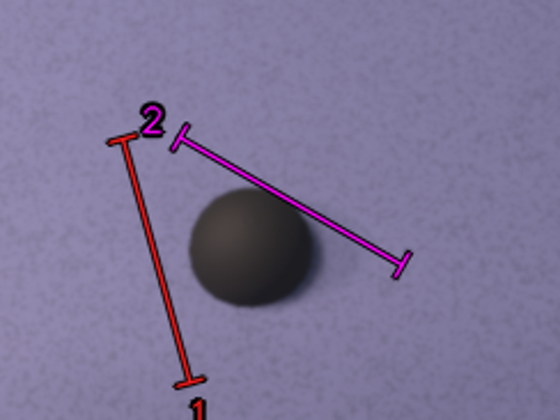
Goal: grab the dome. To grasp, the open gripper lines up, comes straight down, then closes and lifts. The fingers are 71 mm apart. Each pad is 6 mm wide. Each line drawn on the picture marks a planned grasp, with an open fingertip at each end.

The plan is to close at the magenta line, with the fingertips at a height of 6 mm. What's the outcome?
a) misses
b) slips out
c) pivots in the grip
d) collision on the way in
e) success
b
